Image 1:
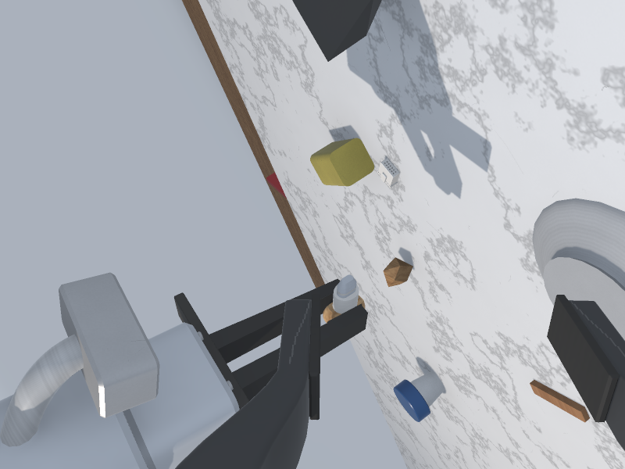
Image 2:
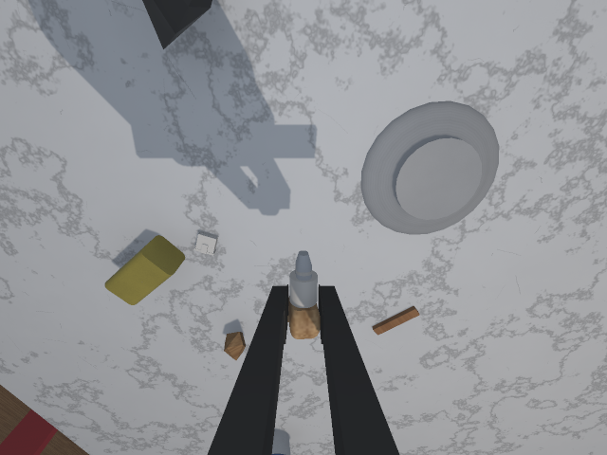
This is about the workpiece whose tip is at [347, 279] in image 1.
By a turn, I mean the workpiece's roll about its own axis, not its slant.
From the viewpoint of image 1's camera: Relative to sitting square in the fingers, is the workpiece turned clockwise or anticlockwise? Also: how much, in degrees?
5 degrees anticlockwise
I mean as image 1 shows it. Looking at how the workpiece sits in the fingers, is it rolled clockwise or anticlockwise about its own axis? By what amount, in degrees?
5 degrees anticlockwise
